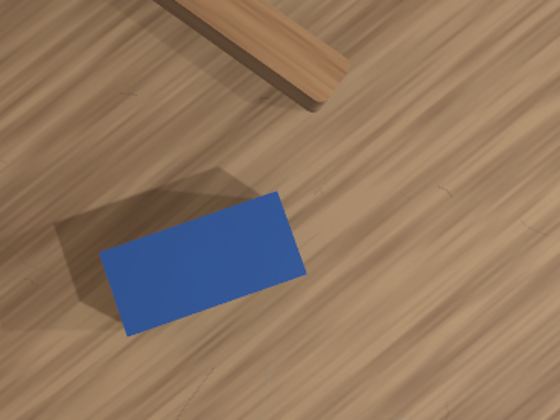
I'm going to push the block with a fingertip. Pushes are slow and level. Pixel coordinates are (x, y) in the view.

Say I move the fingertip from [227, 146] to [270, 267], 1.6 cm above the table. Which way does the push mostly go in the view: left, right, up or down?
down

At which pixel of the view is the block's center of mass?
[202, 263]

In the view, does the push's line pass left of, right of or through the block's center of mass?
Right of it

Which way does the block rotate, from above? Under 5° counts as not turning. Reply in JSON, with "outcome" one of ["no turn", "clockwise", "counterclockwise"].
{"outcome": "clockwise"}
